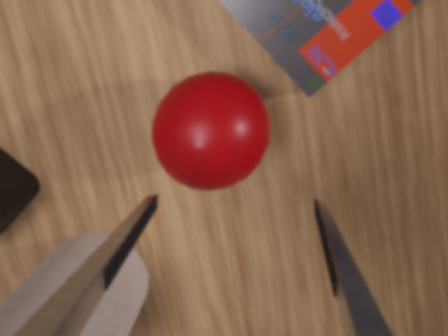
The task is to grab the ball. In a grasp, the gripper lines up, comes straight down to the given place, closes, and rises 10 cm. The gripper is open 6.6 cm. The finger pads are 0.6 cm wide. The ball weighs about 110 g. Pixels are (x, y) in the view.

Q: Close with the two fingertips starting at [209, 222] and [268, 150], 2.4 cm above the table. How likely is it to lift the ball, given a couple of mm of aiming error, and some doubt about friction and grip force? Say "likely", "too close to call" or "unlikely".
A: unlikely
